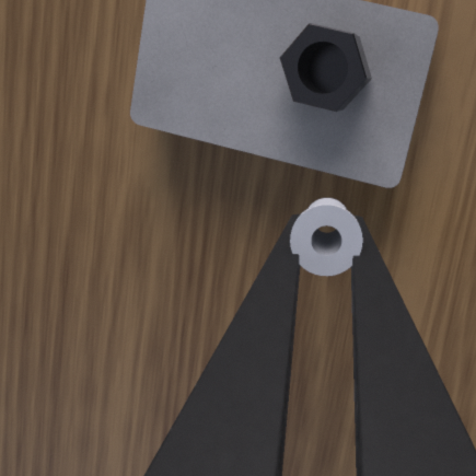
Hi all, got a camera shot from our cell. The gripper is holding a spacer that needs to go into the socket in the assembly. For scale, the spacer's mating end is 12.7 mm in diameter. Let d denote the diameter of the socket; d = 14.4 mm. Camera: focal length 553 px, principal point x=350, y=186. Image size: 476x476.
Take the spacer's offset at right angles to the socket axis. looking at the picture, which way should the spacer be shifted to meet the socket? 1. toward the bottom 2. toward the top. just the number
2
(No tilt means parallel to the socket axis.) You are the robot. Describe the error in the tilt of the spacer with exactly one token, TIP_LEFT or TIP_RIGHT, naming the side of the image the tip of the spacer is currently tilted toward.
TIP_LEFT
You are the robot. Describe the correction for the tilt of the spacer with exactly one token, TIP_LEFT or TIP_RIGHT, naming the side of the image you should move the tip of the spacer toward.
TIP_RIGHT
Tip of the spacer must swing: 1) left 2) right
2
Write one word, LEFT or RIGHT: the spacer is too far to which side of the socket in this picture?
RIGHT
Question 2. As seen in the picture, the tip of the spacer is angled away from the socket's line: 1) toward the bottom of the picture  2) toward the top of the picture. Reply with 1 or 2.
1
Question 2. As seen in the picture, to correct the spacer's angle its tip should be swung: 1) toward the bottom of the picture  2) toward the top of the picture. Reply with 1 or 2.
2
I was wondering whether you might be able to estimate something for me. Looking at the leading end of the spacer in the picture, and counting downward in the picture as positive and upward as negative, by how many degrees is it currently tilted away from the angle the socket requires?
+4°
